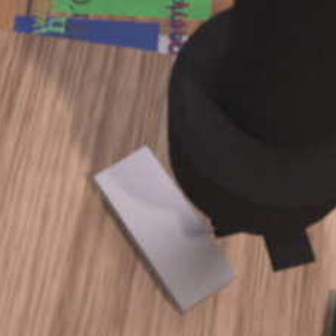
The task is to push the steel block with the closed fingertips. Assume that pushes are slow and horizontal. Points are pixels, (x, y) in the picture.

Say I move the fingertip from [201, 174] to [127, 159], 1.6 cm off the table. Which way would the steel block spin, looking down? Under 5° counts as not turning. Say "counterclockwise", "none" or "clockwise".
counterclockwise

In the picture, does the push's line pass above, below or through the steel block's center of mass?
Above it

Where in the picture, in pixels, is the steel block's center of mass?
[164, 232]

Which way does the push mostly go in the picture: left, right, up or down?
left
